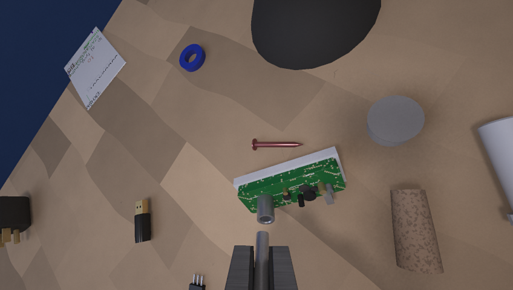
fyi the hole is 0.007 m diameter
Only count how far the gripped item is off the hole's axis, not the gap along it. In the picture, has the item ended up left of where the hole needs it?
Yes
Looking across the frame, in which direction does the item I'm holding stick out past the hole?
To the left.
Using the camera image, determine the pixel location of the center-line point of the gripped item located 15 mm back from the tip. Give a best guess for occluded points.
(261, 264)
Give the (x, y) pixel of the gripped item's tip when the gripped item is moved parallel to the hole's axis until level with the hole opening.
(262, 208)
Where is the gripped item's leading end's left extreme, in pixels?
(256, 233)
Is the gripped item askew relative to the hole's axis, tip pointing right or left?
Right
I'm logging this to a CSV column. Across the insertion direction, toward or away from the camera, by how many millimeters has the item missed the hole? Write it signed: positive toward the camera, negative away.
12
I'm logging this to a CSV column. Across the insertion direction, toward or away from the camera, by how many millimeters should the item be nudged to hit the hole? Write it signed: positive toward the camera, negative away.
-12
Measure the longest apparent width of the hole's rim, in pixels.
11
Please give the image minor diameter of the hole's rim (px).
6
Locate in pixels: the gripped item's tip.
(262, 234)
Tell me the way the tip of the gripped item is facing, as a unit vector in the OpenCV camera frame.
[0.05, -0.63, 0.78]
